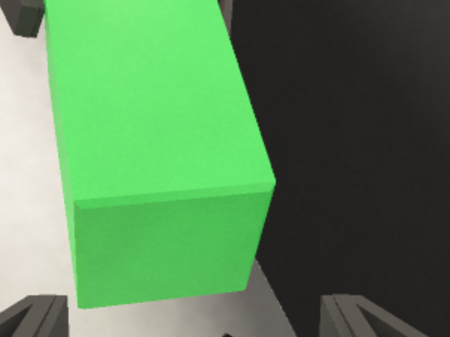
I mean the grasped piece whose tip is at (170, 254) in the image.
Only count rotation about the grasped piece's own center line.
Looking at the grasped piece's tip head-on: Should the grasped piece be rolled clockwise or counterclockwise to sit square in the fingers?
Clockwise

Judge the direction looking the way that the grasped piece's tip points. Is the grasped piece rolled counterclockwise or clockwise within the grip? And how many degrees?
Clockwise, 17°

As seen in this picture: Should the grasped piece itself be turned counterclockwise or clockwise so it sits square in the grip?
Clockwise

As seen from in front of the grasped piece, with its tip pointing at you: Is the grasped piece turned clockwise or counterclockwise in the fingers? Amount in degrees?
Counterclockwise, 17°
